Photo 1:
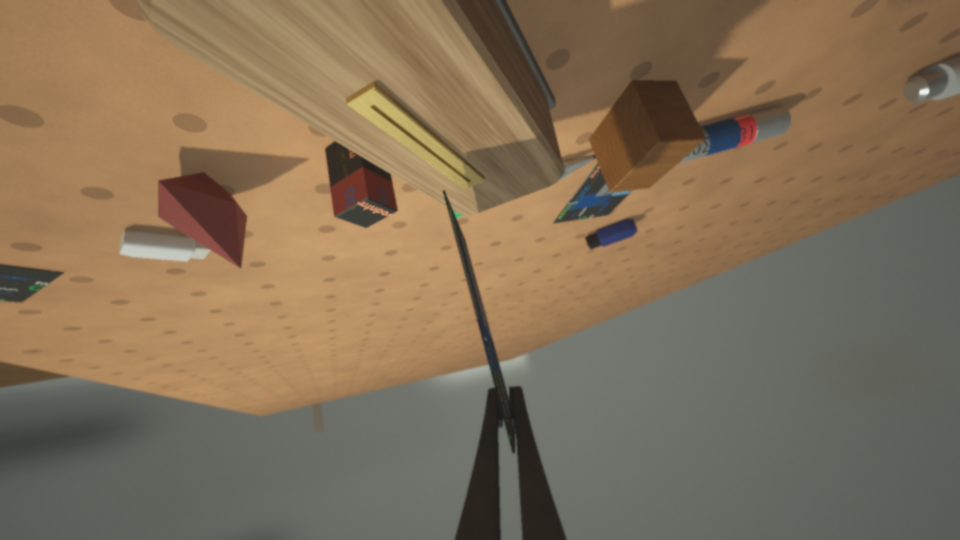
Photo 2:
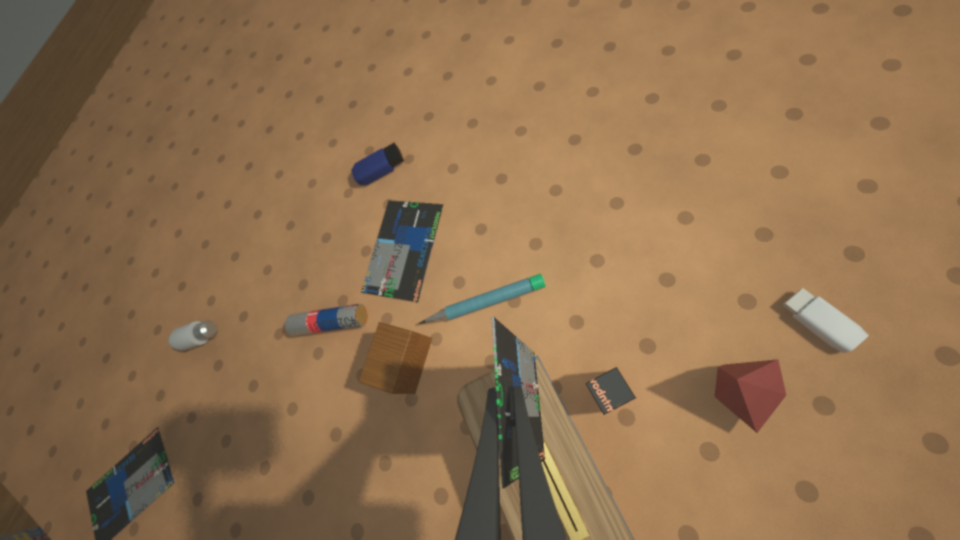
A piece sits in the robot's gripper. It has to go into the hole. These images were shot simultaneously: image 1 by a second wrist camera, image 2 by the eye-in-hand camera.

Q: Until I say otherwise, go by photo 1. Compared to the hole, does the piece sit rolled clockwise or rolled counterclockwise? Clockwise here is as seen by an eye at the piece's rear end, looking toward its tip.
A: clockwise
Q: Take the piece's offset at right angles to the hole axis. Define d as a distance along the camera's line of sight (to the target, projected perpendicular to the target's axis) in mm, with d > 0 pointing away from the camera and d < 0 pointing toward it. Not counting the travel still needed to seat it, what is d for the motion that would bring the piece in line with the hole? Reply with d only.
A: -34.8
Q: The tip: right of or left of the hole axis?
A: right
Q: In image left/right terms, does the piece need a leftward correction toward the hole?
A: Yes
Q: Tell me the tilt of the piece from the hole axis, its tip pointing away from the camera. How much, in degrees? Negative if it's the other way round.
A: -0.4
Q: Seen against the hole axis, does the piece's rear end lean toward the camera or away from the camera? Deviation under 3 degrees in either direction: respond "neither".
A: neither
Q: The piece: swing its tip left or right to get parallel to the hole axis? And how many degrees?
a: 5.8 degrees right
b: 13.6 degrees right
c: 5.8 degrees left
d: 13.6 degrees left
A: a
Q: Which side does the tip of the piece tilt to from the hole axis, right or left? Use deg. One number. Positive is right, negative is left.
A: -5.8
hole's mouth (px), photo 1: x=430, y=151
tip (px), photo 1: x=455, y=219
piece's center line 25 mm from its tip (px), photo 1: x=471, y=275
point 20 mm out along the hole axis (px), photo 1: x=438, y=205
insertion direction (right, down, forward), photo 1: [-0.16, -0.95, 0.27]
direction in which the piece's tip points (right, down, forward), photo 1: [-0.26, -0.93, 0.26]
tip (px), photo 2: x=539, y=403
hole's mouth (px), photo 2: x=550, y=474
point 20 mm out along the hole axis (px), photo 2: x=548, y=481
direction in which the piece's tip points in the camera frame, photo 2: [0.30, 0.34, 0.89]
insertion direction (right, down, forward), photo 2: [0.20, 0.34, 0.92]
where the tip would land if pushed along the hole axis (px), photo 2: x=540, y=403
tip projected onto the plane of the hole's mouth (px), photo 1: x=452, y=197
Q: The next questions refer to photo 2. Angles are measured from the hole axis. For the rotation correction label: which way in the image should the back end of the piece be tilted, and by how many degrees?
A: Right, 5.8°
